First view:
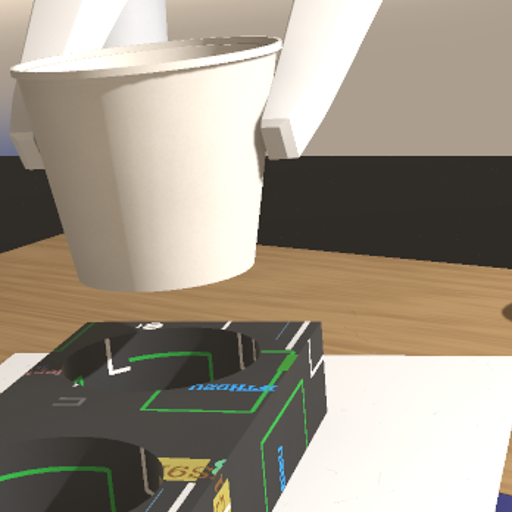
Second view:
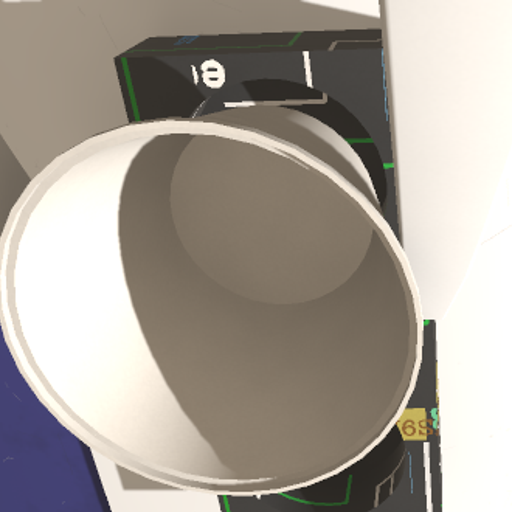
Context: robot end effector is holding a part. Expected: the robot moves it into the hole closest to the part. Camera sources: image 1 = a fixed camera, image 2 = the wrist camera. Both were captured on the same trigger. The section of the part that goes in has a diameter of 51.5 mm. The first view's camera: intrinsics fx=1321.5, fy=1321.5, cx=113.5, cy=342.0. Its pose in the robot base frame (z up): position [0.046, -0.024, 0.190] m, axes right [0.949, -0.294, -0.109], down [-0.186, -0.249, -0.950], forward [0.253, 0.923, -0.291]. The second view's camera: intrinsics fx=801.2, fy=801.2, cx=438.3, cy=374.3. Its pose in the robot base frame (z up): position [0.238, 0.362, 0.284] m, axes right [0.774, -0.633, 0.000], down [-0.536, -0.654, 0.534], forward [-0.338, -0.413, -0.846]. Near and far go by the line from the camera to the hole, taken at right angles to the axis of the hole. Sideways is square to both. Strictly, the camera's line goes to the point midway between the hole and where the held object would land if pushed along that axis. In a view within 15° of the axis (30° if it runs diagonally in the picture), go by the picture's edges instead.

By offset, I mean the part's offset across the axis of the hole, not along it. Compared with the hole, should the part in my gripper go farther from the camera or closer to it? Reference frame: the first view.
It should go closer to the camera.

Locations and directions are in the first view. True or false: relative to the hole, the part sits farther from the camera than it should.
True

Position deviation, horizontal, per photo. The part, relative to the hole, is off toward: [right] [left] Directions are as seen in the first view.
Right

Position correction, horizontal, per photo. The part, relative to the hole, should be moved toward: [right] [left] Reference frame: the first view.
Left

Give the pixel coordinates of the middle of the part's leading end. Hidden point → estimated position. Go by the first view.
[166, 268]

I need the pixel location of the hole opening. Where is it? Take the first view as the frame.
[160, 357]

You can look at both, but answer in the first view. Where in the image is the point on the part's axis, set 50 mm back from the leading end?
[149, 95]

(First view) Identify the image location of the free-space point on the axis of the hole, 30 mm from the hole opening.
[150, 259]

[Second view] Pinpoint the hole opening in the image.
[280, 190]

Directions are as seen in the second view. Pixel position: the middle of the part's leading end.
[273, 212]

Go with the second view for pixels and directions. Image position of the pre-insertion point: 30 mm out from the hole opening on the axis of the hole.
[259, 232]

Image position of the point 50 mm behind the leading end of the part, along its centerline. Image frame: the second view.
[227, 304]

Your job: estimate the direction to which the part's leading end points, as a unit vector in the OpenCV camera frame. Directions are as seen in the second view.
[0.00, -0.53, 0.85]

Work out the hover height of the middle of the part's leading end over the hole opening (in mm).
26.2 mm

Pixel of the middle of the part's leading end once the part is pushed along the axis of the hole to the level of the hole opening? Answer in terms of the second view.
[290, 177]

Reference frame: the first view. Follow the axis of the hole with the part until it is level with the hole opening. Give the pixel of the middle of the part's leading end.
[174, 353]

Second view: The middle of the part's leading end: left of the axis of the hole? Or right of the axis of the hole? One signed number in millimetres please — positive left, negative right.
-0.8
